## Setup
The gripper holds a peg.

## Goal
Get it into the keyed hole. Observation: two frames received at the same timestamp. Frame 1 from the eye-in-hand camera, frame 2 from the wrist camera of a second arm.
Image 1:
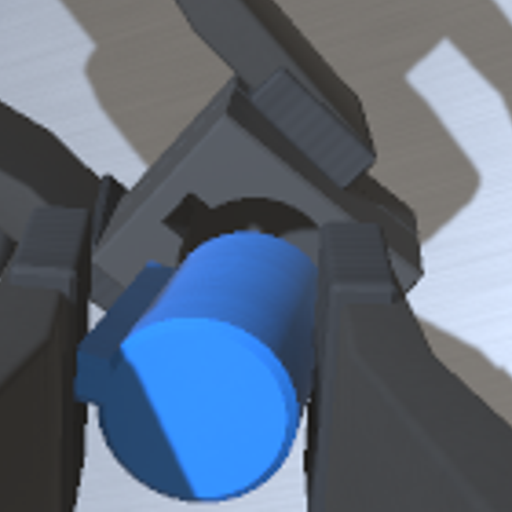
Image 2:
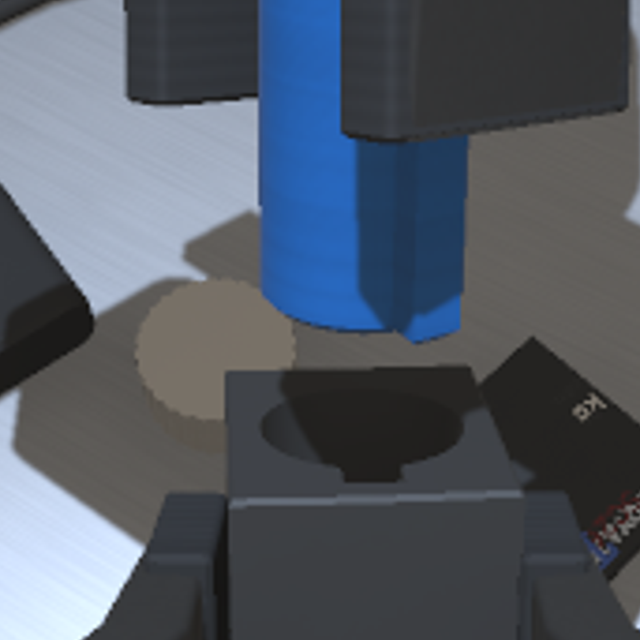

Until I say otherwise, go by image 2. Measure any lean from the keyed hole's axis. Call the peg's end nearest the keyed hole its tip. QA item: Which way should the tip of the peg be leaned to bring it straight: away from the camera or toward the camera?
The tip should be leaned 6.2° toward the camera.
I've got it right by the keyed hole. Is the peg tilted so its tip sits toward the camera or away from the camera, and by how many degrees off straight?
Tip away from the camera, 6.2°
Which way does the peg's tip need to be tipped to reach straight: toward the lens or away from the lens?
Toward the lens, by 6.2°.
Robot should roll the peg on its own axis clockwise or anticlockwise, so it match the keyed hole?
clockwise
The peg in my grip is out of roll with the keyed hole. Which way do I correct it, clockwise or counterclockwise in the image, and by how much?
Clockwise, by 26.3°.
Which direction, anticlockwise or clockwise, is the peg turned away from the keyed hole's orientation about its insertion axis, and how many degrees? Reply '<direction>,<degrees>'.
anticlockwise,26.3
